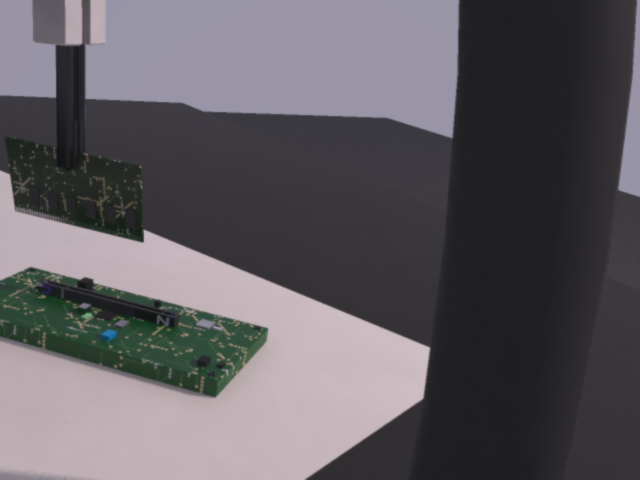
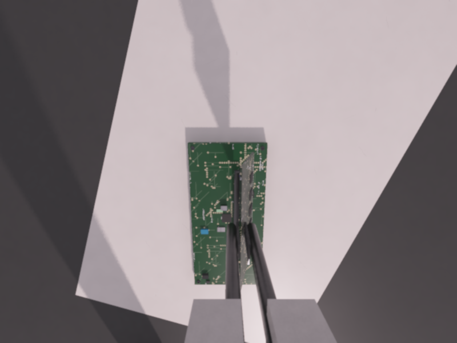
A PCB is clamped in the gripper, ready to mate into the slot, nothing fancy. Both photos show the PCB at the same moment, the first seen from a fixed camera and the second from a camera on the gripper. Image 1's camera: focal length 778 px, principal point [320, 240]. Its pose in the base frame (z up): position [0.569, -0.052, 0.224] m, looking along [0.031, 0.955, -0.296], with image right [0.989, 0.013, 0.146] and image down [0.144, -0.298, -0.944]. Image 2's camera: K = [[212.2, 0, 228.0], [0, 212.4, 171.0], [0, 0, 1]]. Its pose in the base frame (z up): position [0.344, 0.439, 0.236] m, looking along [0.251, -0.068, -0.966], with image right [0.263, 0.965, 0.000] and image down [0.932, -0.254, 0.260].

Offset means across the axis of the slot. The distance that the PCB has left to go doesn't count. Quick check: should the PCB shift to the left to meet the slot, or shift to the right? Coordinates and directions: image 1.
It should shift to the right.
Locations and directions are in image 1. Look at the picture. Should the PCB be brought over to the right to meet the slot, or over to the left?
right
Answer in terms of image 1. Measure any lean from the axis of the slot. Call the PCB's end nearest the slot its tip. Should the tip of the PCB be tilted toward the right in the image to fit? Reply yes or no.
no
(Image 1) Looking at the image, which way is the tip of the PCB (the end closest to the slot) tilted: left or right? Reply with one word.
right
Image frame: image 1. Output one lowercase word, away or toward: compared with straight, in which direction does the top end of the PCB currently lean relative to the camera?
toward
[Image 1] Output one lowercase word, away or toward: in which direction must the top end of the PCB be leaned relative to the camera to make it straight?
away
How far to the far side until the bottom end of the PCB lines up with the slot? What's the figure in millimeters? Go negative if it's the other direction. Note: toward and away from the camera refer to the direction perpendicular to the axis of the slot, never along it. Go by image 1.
-25.1
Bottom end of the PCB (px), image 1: [78, 226]
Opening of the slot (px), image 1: [106, 297]
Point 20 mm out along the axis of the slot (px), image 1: [108, 268]
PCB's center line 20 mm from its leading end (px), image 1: [75, 199]
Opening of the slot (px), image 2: [237, 214]
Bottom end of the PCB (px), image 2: [251, 203]
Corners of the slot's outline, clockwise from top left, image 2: [236, 173], [239, 173], [238, 251], [235, 251]
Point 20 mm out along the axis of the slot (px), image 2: [238, 223]
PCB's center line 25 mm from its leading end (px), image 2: [247, 216]
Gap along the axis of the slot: 39.2 mm
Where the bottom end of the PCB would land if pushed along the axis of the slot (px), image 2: [247, 189]
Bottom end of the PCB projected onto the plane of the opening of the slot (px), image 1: [75, 281]
